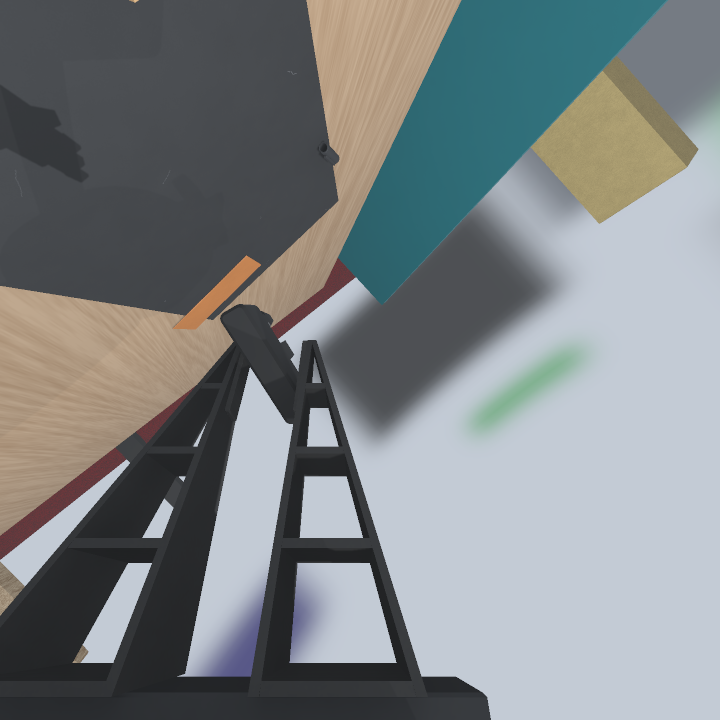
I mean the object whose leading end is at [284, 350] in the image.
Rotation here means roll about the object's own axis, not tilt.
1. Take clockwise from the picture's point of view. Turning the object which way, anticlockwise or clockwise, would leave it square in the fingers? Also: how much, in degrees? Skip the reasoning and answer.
30 deg clockwise
